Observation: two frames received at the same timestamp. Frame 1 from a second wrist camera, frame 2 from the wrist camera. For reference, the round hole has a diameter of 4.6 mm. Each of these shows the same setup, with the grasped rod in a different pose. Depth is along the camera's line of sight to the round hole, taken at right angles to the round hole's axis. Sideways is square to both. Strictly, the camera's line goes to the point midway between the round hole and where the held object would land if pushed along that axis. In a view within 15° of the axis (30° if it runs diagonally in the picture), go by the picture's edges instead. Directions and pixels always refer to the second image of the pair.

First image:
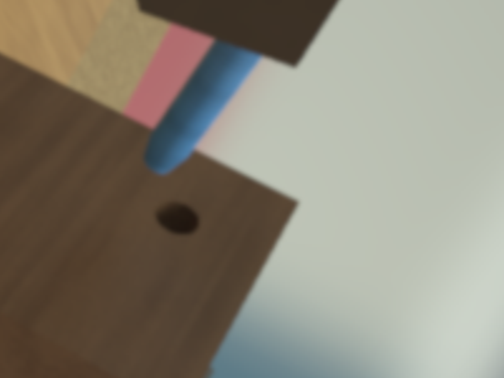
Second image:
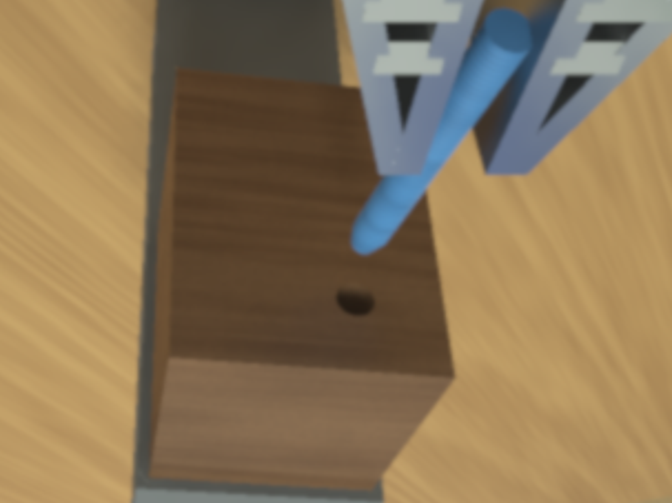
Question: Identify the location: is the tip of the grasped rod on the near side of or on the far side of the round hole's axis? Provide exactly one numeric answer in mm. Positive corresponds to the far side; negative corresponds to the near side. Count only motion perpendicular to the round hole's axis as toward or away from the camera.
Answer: +3.5
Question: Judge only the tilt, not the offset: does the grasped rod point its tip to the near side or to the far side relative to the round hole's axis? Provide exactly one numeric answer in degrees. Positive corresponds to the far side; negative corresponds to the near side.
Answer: +8.4
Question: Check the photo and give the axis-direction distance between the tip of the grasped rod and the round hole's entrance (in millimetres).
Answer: 5.4 mm

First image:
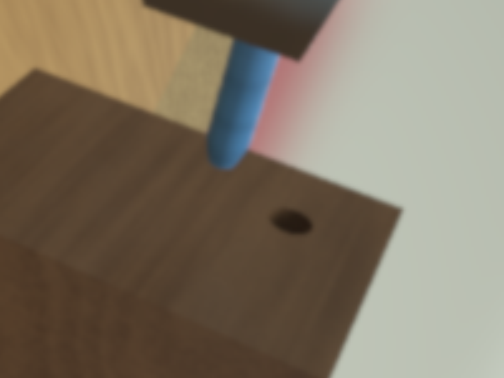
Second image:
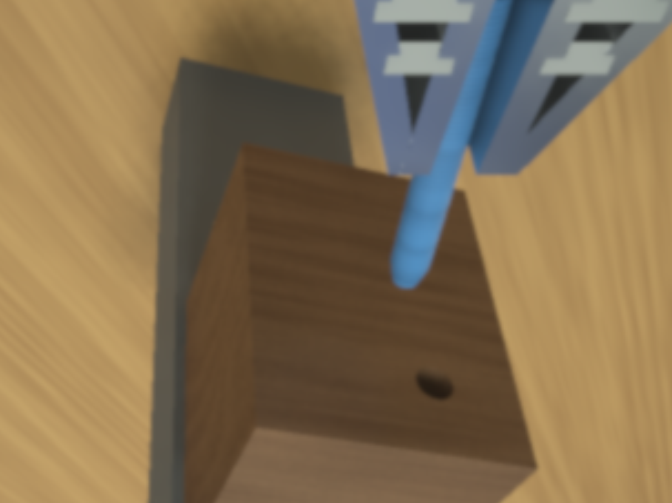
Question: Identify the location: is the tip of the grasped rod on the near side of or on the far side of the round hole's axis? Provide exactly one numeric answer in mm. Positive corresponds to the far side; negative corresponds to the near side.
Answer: +3.2
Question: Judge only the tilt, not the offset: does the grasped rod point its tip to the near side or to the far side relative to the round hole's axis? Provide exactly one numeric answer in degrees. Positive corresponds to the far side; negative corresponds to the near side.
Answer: +8.6
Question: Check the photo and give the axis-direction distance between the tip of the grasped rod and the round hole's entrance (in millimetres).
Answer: 7.4 mm

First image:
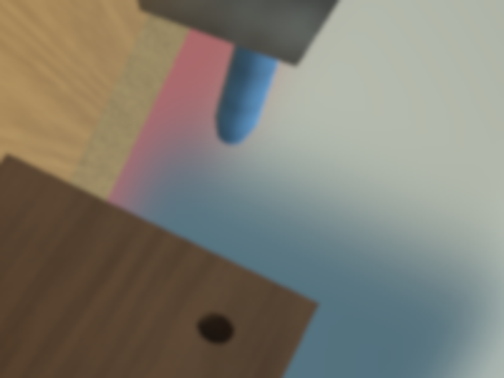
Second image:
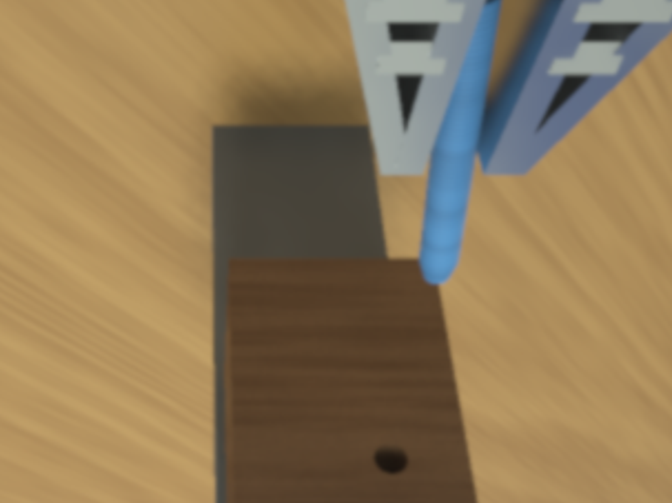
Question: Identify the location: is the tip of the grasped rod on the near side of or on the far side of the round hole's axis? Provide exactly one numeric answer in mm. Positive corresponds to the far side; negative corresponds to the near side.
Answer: +6.6
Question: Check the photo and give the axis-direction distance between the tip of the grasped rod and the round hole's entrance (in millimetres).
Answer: 29.9 mm
